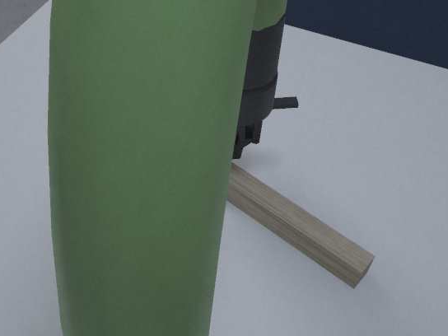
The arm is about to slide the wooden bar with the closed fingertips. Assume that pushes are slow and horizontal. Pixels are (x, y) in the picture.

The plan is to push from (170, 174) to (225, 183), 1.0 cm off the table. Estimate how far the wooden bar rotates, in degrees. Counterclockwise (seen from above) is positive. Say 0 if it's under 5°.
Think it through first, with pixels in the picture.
In the picture, it goes mostly right.
The center of mass is at (272, 210).
The push's line passes above the center of mass.
Pushing right, above the center of mass, turns it clockwise.
Answer: -14
